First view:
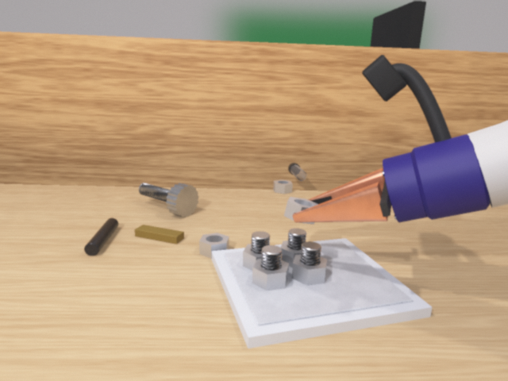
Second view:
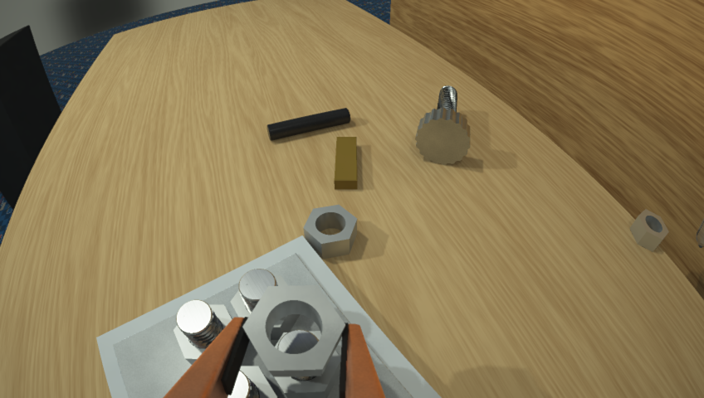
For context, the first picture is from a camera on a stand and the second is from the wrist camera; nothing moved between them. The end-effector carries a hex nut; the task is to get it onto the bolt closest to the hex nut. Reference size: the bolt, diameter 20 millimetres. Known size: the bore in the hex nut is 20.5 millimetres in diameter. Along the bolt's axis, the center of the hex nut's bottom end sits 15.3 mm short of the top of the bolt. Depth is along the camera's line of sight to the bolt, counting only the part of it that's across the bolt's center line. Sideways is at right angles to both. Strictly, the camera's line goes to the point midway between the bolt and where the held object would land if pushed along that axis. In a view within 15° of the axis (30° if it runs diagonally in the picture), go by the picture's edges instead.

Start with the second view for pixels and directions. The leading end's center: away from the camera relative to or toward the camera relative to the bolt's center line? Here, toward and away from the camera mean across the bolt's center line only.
toward

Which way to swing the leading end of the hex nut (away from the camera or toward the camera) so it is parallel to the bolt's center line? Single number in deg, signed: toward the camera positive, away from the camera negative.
10

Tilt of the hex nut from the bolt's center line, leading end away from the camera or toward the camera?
away

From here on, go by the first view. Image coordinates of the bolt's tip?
(297, 231)

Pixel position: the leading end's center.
(299, 217)

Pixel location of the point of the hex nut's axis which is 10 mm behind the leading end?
(302, 209)

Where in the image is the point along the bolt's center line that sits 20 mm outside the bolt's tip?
(298, 213)

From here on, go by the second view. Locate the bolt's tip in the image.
(298, 348)

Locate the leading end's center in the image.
(295, 337)

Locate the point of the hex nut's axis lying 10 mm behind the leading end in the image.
(294, 331)

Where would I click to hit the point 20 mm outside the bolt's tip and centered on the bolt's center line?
(292, 329)

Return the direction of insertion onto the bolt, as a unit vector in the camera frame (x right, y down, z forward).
[0.00, 0.72, 0.69]

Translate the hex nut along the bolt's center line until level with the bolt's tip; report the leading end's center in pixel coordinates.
(300, 351)

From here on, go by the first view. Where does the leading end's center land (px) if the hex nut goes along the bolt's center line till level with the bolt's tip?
(298, 231)
